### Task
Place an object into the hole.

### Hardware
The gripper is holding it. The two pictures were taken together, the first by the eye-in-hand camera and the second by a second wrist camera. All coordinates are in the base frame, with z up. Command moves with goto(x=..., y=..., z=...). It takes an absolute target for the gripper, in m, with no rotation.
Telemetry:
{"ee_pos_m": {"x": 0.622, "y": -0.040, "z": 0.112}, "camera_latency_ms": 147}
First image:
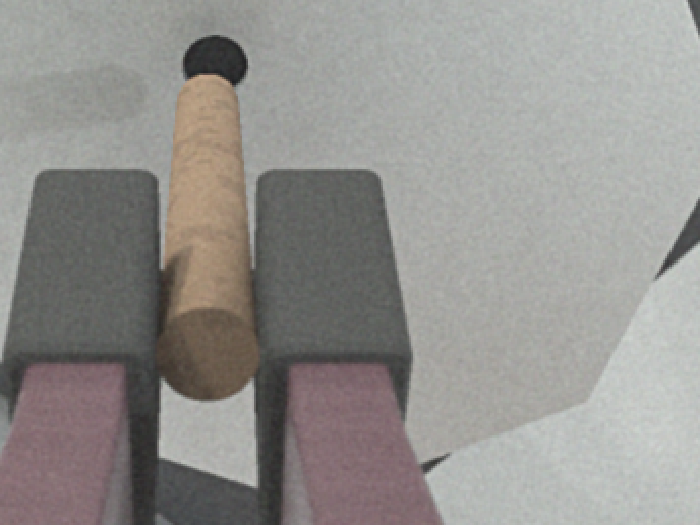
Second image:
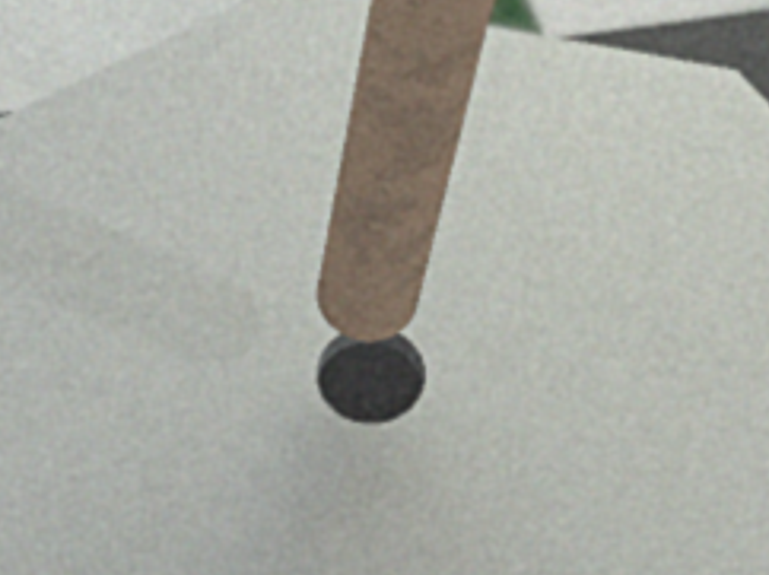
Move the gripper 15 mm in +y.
goto(x=0.622, y=-0.025, z=0.112)
